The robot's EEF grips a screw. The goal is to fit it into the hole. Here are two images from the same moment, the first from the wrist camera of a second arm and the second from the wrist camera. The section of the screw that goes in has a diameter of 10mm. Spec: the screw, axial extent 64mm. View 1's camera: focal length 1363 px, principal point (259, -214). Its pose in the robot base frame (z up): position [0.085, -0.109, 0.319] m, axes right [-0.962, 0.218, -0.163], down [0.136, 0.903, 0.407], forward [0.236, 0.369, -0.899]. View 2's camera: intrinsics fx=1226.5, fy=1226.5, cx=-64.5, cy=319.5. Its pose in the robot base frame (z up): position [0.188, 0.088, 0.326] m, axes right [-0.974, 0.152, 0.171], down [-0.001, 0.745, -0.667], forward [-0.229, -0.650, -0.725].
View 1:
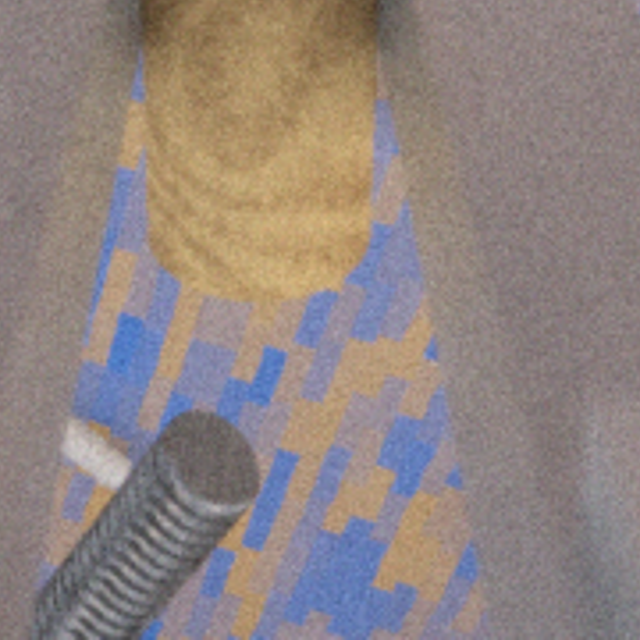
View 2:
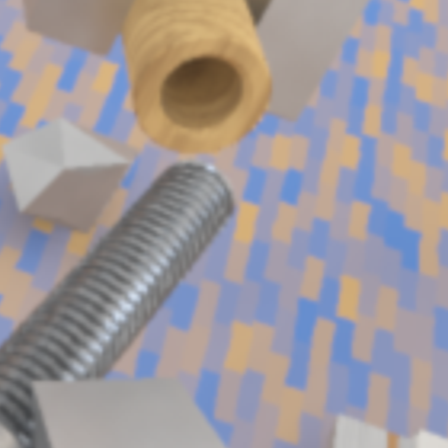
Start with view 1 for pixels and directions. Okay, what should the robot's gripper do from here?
Tilt the screw's back end 29° to the right and 9° nearer to the camera, pivoting on its tip. Move the screw 3.9 mm to the right and 0.7 mm nearer to the camera. Then slide it straight in.
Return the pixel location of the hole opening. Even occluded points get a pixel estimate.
(259, 231)
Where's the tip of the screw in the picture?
(214, 457)
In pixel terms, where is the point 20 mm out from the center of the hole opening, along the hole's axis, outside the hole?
(258, 427)
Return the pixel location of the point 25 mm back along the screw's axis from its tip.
(89, 613)
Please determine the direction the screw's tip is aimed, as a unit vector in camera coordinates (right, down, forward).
[0.49, -0.78, -0.38]
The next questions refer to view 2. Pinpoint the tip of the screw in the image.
(197, 194)
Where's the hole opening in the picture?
(202, 97)
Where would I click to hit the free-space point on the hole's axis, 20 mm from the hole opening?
(224, 182)
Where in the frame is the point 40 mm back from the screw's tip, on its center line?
(38, 379)
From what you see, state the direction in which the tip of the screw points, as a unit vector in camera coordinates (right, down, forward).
[0.53, -0.51, 0.68]
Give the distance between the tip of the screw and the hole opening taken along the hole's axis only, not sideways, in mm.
23.8 mm
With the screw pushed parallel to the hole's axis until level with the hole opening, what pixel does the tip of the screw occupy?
(174, 92)
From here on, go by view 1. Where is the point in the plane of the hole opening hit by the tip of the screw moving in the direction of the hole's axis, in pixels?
(212, 227)
